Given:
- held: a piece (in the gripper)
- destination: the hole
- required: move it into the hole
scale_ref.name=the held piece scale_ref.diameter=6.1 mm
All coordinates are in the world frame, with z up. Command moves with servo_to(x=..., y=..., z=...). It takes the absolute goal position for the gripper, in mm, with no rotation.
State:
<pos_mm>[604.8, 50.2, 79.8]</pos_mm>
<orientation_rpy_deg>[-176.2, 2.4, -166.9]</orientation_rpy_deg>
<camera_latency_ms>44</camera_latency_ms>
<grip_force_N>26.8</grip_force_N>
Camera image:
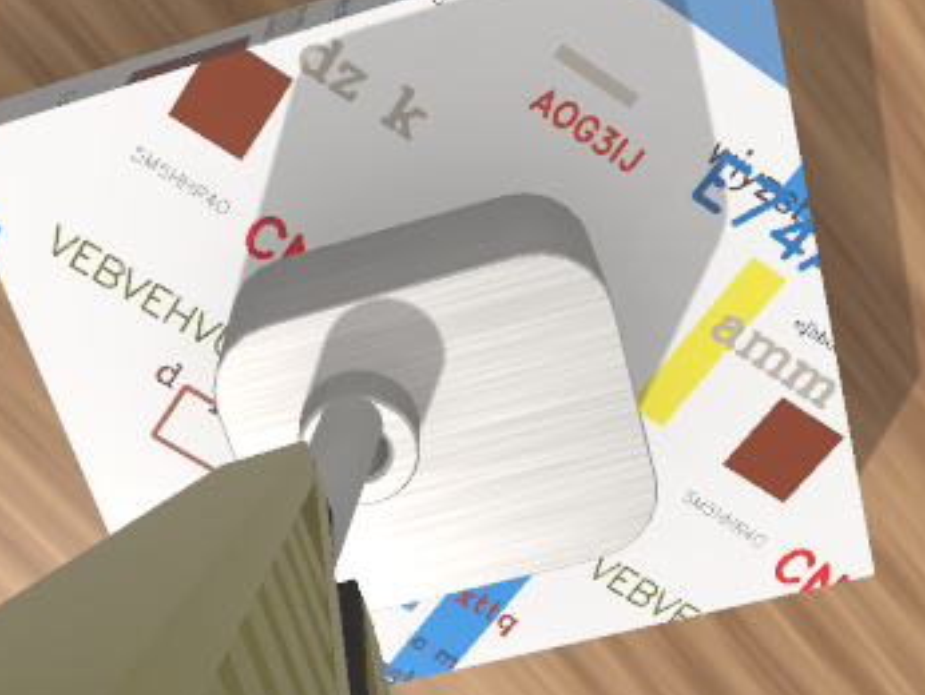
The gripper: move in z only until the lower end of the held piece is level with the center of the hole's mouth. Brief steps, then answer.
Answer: Now at [604.8, 50.2, 79.8]
Move by [0.0, 0.0, -10.4]
x: 604.8 + 0.0 = 604.8
y: 50.2 + 0.0 = 50.2
z: 79.8 - 10.4 = 69.4
Final answer: servo_to(x=604.8, y=50.2, z=69.4)

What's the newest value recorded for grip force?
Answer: 26.8 N
